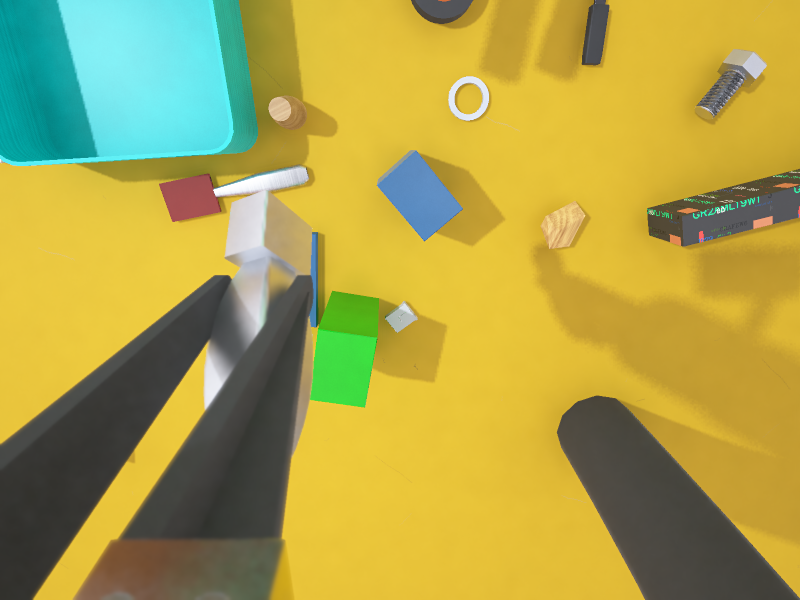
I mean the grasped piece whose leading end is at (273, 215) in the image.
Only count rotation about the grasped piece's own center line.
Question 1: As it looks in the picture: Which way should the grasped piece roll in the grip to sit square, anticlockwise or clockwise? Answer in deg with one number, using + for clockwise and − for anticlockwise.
25

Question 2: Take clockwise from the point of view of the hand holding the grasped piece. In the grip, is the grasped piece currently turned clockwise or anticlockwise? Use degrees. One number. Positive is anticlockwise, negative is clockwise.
25

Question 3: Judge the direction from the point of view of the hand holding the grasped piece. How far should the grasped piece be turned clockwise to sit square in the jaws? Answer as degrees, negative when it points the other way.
25
